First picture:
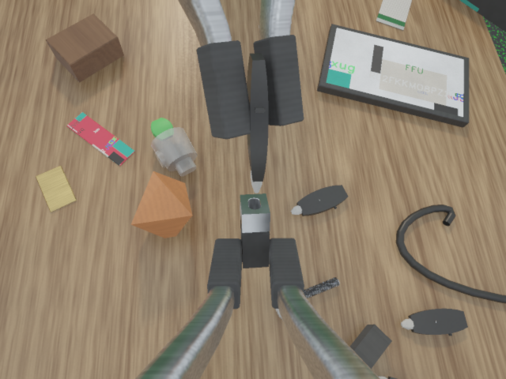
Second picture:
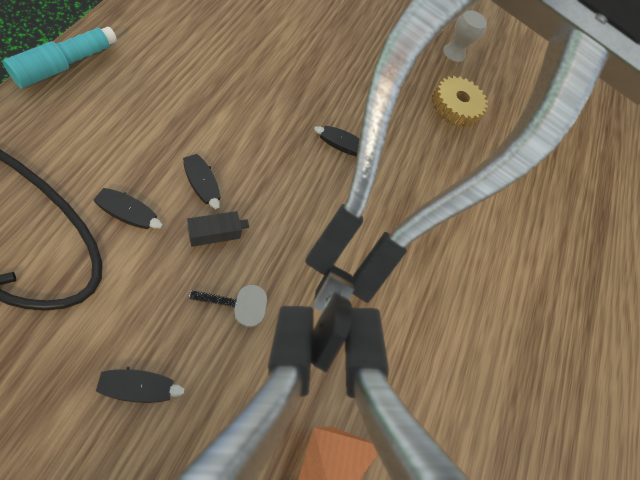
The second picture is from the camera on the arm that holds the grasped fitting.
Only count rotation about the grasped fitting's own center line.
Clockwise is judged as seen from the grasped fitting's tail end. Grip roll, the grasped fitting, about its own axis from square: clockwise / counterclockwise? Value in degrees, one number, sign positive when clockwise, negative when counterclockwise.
27
